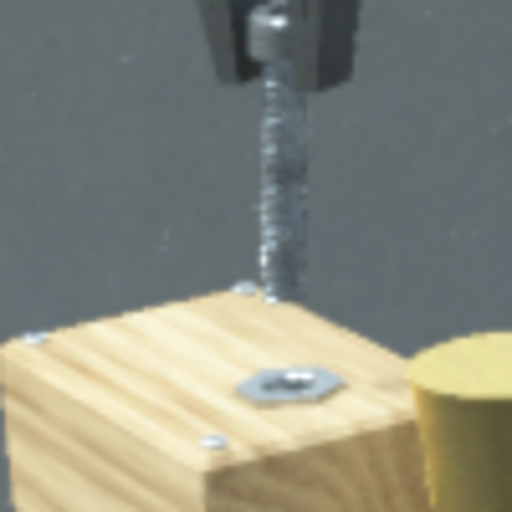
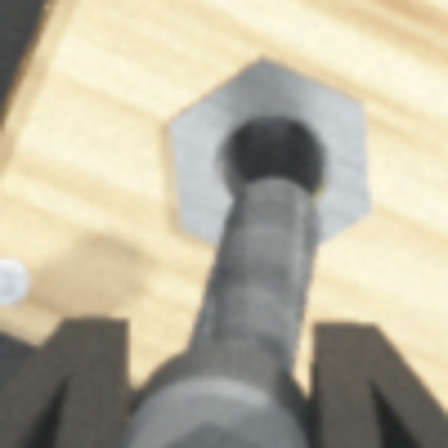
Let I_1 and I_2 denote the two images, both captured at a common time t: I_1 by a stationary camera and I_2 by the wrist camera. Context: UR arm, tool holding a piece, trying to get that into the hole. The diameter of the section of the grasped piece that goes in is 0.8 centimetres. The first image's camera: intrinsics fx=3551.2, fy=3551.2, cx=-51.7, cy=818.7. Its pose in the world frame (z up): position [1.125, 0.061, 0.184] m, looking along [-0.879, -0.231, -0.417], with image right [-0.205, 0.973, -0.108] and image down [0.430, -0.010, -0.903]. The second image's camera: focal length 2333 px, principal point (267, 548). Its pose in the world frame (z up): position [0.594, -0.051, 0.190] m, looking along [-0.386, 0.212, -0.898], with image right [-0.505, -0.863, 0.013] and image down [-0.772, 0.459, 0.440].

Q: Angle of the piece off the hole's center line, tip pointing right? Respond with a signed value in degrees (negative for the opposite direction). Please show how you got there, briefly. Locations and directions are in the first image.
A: Tip at (283, 298)
30 mm back along its center line: (285, 127)
If it were straight, that would be at (271, 126)
The difference has a component of 13.9 px right
At about 6.01 px/mm, that's 13.9 / 6.01 = 2.3 mm
Its rear end leans asin(2.3 / 30) = 4° that way, so its tip points left
Answer: -4

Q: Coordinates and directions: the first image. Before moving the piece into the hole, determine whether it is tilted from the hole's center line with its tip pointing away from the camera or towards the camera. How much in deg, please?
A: away, 3°

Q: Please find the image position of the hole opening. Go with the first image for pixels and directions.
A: (289, 382)

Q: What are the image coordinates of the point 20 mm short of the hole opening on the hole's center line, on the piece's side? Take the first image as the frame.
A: (281, 270)

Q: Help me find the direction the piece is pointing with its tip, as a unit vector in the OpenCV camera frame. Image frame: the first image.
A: [0.03, 0.88, 0.47]

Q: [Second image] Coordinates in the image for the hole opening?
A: (272, 168)

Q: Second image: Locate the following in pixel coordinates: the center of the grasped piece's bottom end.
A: (274, 222)

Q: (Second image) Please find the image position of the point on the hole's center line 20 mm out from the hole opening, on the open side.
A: (276, 241)

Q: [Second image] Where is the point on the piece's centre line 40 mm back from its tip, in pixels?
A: (227, 412)

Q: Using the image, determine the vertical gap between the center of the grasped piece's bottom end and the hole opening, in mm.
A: 15.1 mm

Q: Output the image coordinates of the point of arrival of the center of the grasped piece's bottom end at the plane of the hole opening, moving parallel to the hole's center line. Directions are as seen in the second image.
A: (271, 168)

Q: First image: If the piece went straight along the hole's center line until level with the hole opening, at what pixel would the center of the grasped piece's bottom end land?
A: (289, 382)
